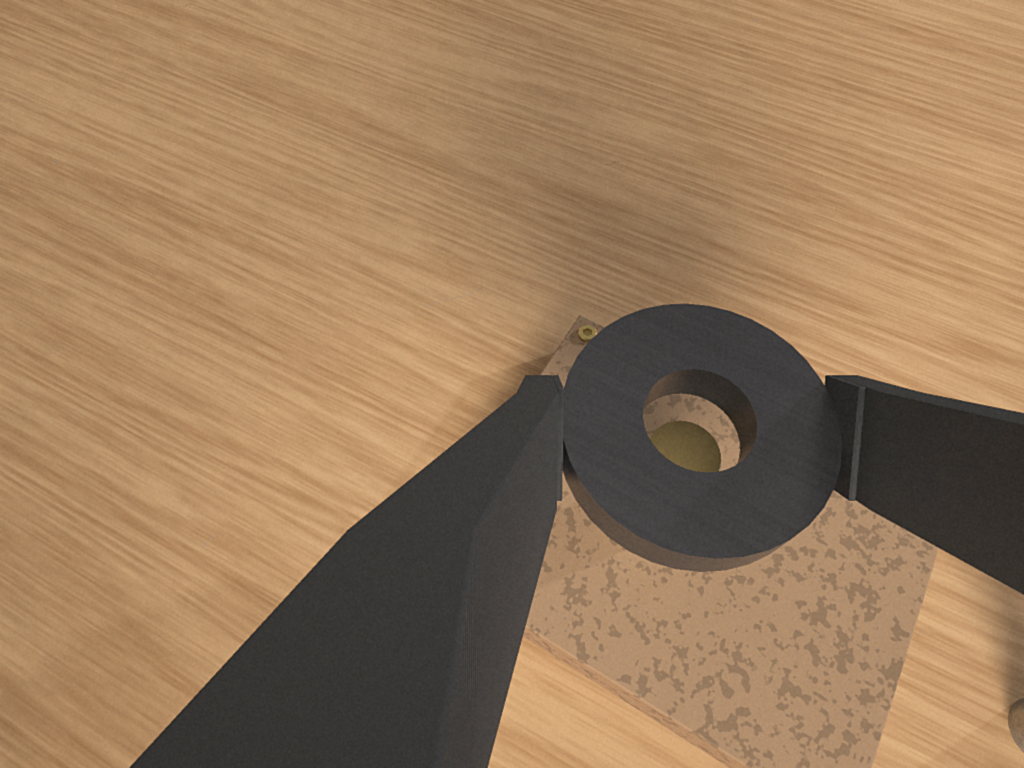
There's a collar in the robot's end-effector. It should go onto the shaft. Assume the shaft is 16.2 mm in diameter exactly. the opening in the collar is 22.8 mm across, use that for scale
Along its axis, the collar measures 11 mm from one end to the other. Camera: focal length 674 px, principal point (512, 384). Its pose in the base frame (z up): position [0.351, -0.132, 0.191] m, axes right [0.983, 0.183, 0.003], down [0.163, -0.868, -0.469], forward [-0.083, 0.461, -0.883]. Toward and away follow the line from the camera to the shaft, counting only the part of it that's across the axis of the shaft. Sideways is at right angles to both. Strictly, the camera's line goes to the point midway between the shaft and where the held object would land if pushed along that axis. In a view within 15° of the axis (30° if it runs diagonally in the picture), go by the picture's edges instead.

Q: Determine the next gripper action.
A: It's lined up and straight, so push it straight on.
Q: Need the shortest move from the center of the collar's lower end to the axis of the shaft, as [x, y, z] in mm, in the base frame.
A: [0.5, -1.5, 0.0]
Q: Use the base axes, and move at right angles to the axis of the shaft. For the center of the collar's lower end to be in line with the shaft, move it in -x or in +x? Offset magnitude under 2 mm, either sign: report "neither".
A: neither
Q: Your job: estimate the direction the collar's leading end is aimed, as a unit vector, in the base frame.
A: [-0.01, 0.00, -1.00]
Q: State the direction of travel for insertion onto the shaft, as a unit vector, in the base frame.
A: [0.00, 0.00, -1.00]
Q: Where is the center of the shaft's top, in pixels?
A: (684, 454)
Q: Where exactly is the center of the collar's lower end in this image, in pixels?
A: (686, 440)
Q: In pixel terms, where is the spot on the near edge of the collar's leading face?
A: (622, 547)
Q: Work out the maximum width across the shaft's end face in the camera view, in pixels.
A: 76 px
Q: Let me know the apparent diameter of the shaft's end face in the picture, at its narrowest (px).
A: 66 px
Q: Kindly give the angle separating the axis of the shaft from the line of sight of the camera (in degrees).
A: 26°
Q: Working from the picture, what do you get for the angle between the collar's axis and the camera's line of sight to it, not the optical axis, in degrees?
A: 27°
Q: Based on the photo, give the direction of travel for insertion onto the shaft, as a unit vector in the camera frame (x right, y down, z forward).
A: [0.00, 0.47, 0.88]
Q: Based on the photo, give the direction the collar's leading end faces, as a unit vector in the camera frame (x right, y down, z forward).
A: [-0.01, 0.47, 0.88]
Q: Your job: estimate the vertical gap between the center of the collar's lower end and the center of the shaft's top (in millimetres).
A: 3.8 mm
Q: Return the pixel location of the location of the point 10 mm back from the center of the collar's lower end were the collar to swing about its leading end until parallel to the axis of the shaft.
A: (697, 421)
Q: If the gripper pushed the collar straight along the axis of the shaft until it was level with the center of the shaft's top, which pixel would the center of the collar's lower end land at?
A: (682, 447)
